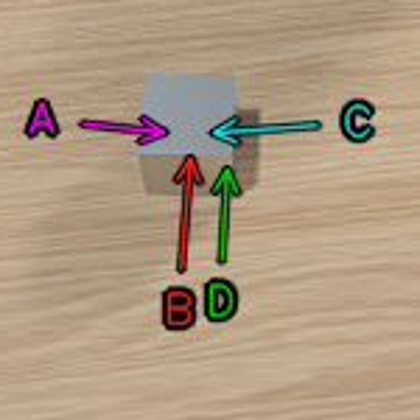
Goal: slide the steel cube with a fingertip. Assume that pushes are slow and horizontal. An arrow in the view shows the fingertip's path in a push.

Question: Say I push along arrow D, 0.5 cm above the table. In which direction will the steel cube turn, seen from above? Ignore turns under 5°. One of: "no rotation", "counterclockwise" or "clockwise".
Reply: counterclockwise

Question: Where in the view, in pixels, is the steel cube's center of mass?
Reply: (190, 135)

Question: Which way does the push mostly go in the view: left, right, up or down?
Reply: up

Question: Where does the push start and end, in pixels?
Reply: From (221, 260) to (227, 169)
